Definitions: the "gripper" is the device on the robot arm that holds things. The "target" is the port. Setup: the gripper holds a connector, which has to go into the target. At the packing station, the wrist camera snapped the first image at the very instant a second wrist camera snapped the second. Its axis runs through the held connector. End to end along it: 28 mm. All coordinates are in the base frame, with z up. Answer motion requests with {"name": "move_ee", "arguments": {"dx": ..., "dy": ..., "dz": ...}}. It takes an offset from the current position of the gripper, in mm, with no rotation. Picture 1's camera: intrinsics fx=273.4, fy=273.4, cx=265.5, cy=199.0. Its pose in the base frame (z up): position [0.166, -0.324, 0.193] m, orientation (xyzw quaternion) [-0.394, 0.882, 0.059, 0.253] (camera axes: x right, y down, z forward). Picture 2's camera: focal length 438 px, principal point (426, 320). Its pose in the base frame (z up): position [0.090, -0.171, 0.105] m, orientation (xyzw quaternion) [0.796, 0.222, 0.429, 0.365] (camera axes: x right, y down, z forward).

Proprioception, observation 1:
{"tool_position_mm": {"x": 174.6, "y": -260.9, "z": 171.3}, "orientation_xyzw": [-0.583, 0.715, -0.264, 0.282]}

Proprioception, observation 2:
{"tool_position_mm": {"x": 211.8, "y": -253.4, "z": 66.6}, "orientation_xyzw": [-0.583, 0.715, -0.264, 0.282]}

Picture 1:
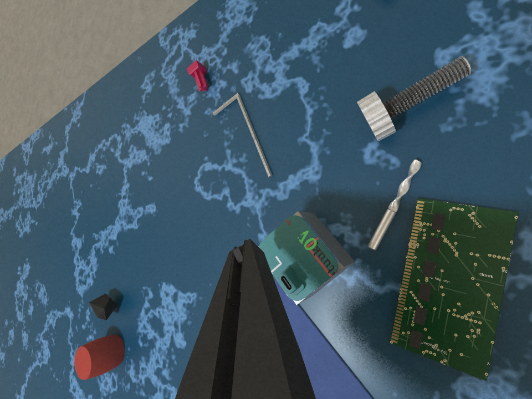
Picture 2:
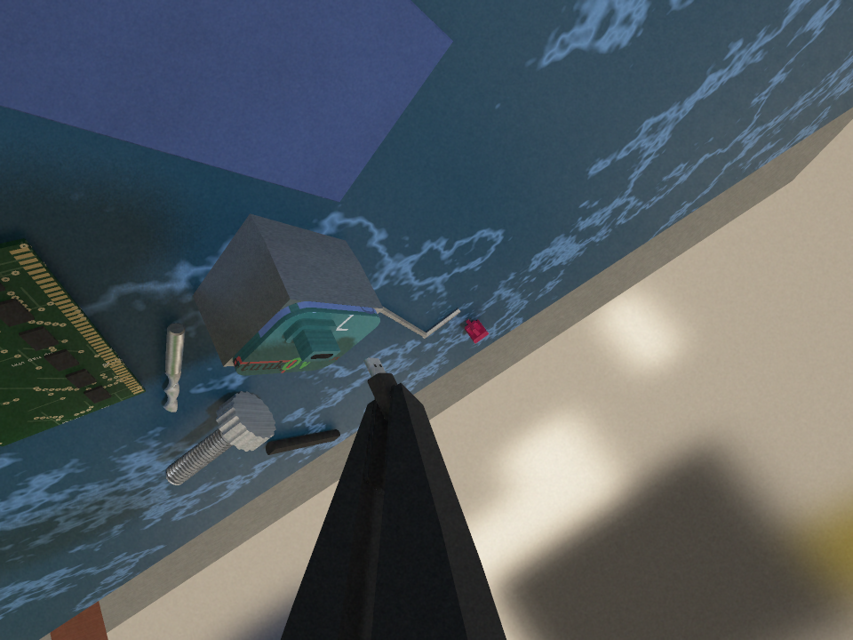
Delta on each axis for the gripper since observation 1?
{"x": 37.2, "y": 7.5, "z": -104.7}
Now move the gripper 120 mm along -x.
{"name": "move_ee", "arguments": {"dx": -120.0, "dy": 0.0, "dz": 0.0}}
